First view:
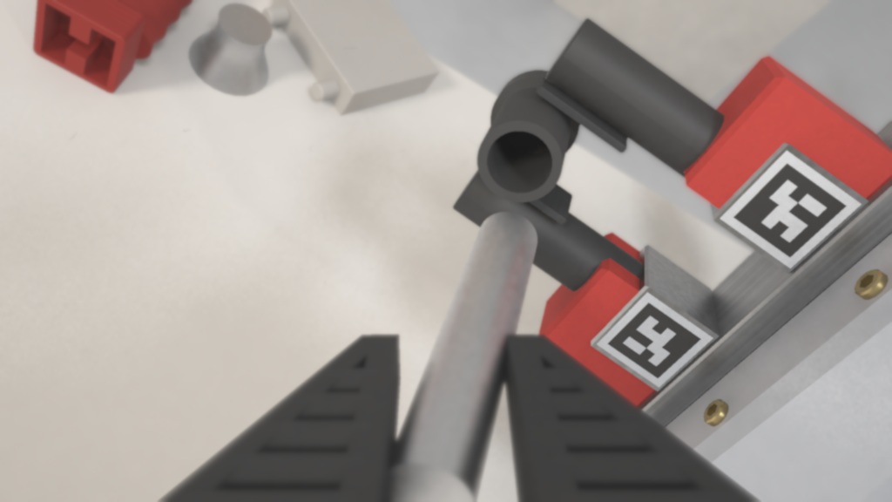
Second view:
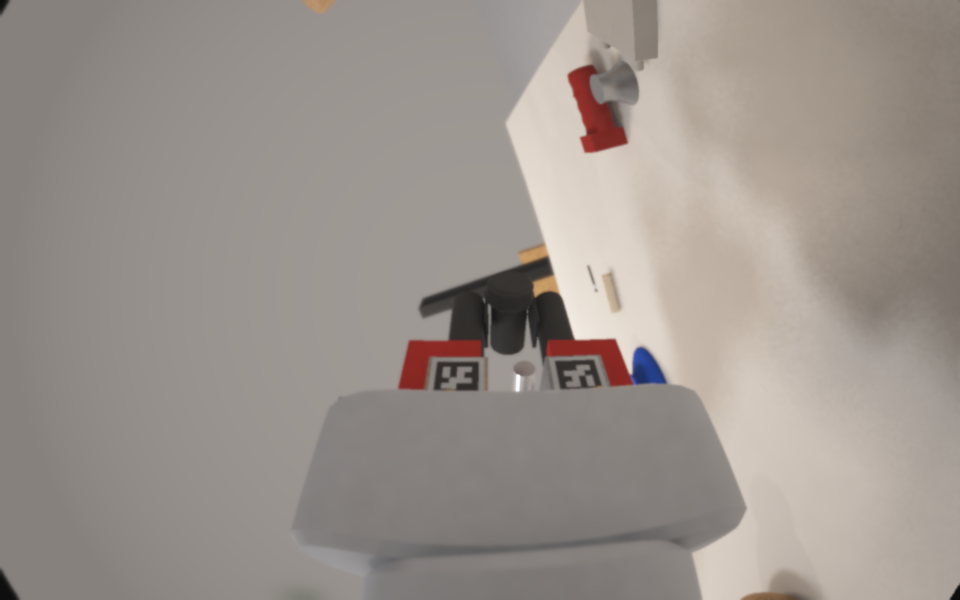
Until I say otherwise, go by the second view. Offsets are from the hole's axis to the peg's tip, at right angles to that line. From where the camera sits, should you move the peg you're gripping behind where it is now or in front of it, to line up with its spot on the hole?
Behind

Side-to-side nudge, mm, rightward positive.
-8 mm

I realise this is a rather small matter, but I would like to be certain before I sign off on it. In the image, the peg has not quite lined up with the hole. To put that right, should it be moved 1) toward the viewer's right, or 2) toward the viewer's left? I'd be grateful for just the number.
2

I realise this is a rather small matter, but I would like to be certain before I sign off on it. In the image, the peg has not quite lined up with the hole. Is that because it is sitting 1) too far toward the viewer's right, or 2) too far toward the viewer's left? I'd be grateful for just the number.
1

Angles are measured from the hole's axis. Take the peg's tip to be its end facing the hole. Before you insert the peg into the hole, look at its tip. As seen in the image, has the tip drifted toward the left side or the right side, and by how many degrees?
The left side, 2 degrees

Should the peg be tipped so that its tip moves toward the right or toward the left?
Its tip should move toward the right.
